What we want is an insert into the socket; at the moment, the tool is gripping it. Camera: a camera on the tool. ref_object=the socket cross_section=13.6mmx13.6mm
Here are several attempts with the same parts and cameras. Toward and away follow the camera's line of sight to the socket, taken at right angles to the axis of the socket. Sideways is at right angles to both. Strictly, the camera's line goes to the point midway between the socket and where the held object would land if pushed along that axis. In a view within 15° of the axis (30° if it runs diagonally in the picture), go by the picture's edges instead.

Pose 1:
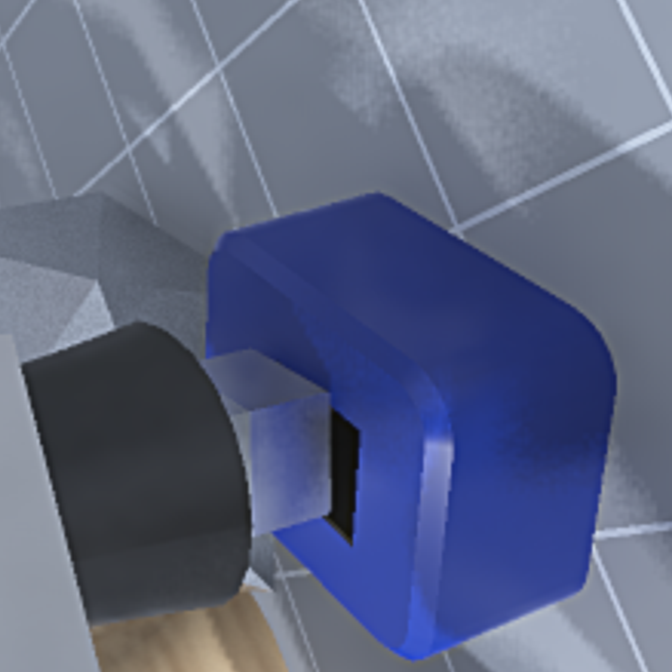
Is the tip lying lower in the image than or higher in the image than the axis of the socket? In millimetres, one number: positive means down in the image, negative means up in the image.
-2.9

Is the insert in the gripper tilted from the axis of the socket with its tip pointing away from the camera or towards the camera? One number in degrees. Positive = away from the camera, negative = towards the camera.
2

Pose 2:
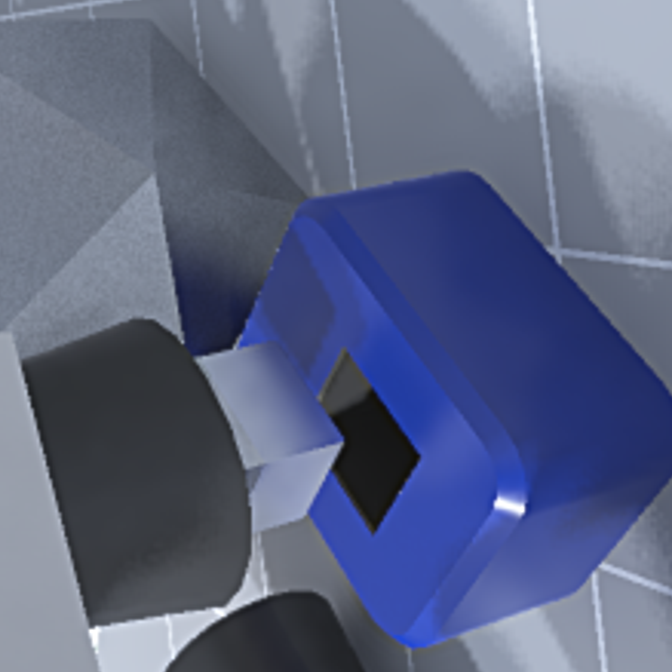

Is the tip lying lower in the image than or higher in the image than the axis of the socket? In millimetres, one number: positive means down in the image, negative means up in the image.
-3.0

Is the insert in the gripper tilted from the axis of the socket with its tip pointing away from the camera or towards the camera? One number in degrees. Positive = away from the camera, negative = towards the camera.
0

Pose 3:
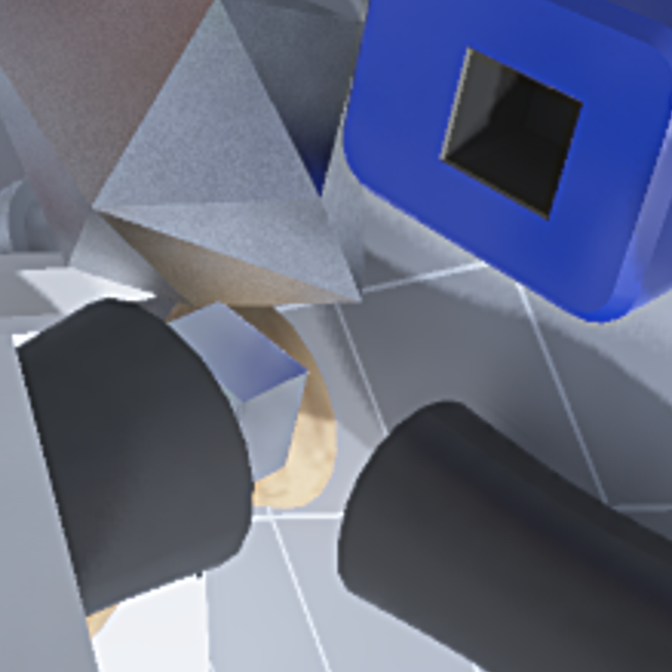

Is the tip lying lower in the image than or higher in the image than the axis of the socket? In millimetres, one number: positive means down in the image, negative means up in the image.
13.5

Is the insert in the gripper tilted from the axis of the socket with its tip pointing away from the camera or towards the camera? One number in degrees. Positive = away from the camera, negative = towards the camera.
0

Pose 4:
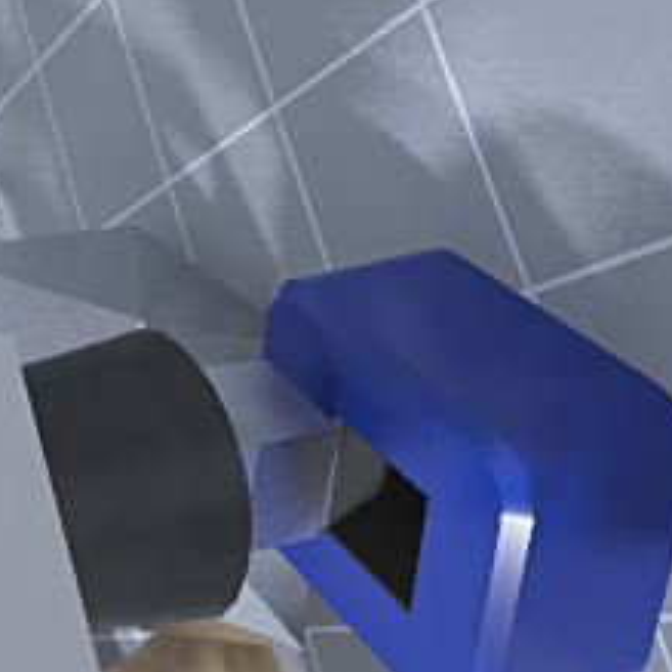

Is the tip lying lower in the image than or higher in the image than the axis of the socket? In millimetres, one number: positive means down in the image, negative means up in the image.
-8.6

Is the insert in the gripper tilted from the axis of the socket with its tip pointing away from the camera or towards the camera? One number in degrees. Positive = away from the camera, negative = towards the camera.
1

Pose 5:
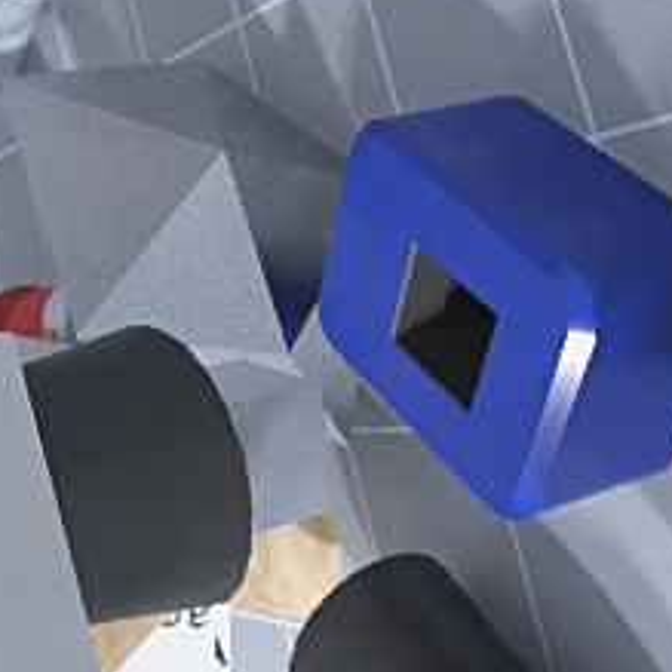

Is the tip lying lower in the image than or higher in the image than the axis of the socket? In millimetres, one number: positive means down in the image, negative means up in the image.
6.3

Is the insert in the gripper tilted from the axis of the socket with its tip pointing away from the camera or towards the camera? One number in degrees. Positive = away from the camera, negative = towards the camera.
2

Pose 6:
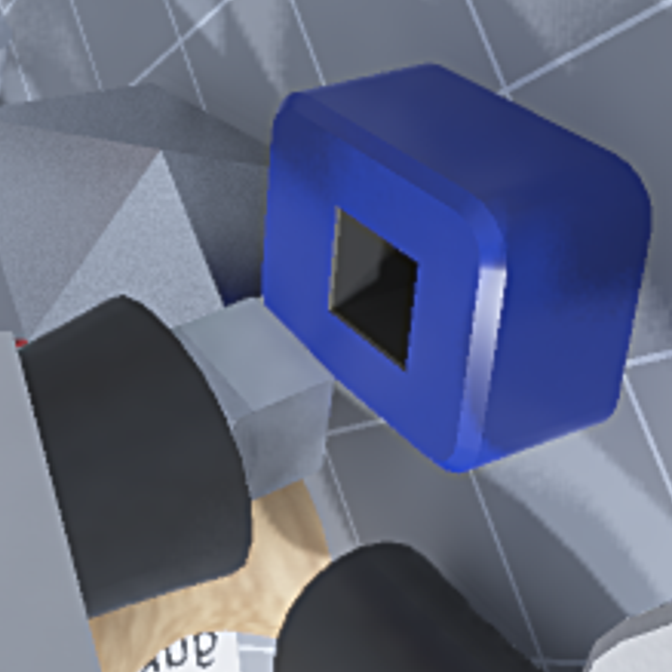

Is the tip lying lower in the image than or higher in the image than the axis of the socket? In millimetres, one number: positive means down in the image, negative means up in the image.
7.0

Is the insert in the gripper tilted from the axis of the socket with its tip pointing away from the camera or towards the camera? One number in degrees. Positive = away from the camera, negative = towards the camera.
-3

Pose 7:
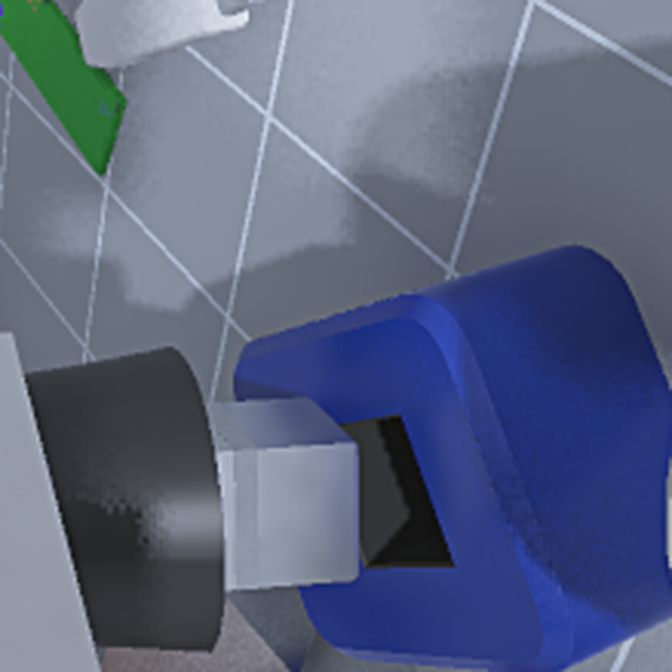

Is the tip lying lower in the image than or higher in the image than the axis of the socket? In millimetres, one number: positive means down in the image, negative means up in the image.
-2.3

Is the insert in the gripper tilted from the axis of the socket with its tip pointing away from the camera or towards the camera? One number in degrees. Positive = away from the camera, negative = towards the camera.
-14

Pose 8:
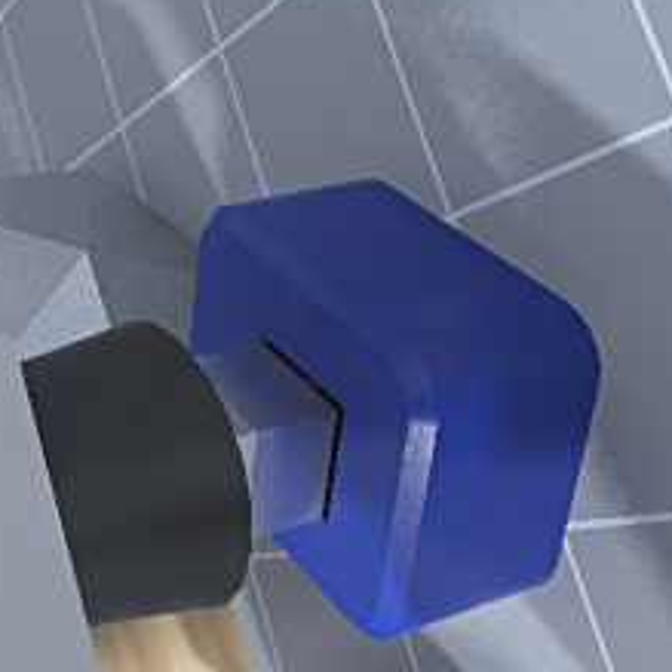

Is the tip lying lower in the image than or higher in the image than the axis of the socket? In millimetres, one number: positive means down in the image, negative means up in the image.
0.0

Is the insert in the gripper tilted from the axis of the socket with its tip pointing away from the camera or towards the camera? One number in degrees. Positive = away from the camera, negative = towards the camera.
0
